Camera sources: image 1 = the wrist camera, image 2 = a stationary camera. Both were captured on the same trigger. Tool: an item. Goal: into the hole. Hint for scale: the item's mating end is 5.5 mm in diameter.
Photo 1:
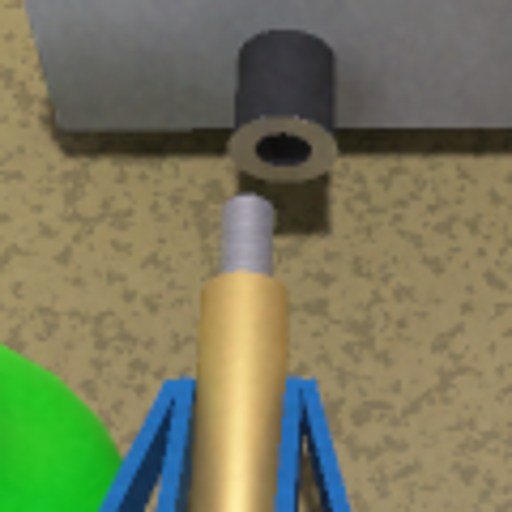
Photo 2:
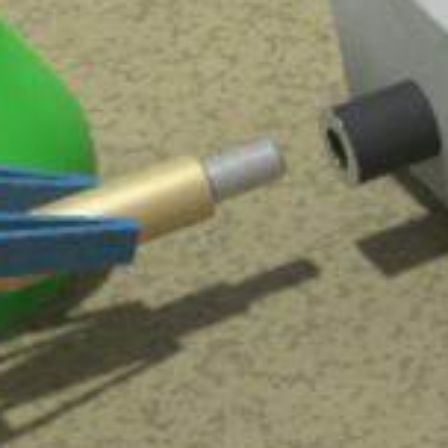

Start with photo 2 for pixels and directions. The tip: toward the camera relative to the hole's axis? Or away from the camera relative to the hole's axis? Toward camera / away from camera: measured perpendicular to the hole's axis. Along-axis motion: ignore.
away
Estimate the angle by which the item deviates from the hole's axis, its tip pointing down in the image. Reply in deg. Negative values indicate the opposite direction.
0
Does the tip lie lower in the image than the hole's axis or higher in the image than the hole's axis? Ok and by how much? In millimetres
higher, 1.6 mm
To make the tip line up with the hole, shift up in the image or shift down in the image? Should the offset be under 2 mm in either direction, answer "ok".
ok
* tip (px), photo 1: [247, 204]
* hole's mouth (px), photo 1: [283, 150]
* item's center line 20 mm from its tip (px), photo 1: [241, 374]
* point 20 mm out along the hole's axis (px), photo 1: [276, 313]
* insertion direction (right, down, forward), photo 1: [-0.01, -0.84, 0.54]
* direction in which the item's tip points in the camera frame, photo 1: [-0.03, -0.83, 0.55]
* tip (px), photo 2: [279, 157]
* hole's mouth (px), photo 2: [338, 148]
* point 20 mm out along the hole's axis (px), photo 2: [193, 202]
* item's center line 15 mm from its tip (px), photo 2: [170, 197]
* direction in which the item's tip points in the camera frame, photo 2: [0.82, -0.36, 0.44]
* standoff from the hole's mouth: 6.7 mm
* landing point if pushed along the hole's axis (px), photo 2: [327, 139]
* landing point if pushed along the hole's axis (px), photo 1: [250, 152]
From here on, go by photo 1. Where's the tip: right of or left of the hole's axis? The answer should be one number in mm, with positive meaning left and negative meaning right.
3.4
